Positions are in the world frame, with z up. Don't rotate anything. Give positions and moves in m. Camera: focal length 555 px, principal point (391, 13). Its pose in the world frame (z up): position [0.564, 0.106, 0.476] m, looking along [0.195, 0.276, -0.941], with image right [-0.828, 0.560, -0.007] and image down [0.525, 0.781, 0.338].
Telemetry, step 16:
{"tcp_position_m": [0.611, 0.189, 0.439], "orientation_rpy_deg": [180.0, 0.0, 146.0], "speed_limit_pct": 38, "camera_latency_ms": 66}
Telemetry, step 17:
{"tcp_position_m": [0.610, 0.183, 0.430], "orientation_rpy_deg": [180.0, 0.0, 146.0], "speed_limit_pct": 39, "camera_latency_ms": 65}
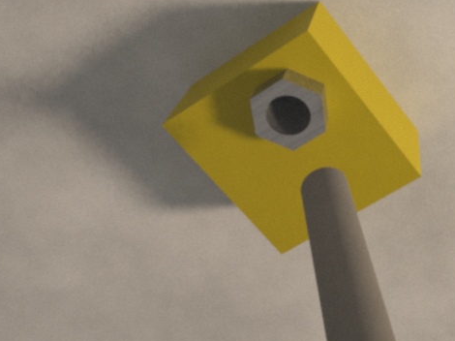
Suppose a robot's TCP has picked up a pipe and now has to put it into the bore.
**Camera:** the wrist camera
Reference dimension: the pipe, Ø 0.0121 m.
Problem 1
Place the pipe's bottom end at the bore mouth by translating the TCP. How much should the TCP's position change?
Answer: [0.005, -0.014, -0.021]

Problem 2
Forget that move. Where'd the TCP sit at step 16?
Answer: [0.611, 0.189, 0.439]
